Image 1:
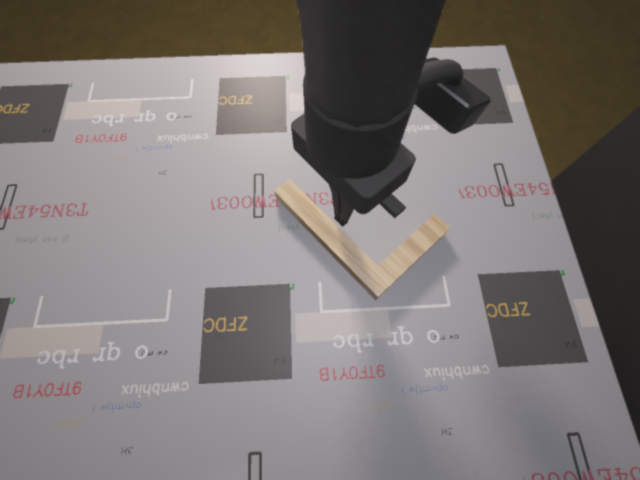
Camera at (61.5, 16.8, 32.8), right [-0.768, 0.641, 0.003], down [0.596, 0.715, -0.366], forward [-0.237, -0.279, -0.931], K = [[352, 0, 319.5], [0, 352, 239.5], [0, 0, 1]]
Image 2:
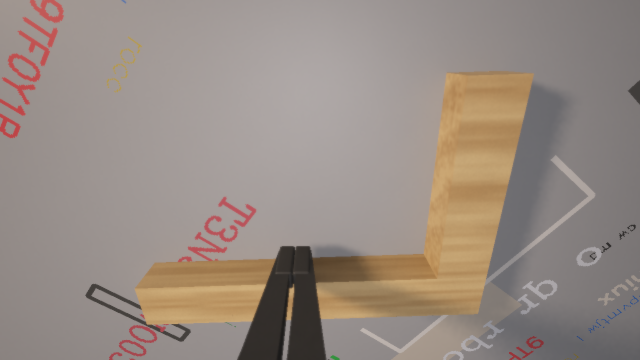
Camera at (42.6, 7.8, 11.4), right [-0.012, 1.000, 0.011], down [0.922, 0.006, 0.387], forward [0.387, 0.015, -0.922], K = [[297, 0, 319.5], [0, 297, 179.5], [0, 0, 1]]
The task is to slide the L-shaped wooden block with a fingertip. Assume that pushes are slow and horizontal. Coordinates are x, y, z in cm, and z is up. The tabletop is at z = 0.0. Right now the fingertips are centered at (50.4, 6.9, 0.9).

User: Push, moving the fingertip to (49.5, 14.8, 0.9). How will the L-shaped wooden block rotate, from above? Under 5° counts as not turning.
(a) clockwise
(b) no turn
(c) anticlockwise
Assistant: b
